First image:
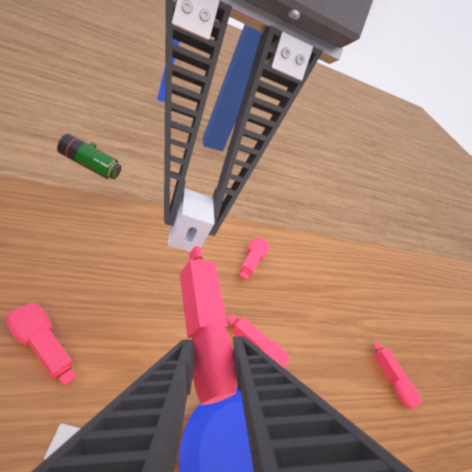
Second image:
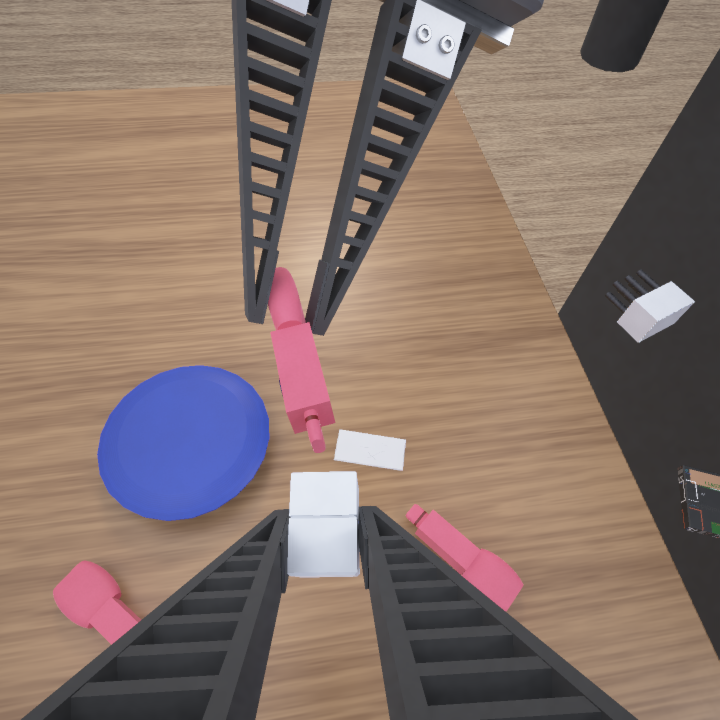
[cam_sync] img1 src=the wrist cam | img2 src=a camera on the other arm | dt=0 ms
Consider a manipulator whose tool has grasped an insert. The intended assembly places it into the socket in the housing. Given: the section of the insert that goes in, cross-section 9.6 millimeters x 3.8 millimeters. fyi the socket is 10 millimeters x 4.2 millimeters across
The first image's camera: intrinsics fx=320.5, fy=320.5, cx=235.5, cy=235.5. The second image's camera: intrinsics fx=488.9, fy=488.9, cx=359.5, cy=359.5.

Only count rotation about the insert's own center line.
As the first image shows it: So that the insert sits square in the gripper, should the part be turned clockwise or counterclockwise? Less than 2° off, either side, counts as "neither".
counterclockwise

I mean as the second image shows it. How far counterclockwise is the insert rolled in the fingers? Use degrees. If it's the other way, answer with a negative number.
28

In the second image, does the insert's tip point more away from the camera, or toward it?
toward

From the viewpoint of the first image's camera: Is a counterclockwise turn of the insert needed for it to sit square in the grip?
yes

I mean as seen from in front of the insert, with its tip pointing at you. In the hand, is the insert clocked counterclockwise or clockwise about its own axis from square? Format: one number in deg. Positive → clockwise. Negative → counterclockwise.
-28

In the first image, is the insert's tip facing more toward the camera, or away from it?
away
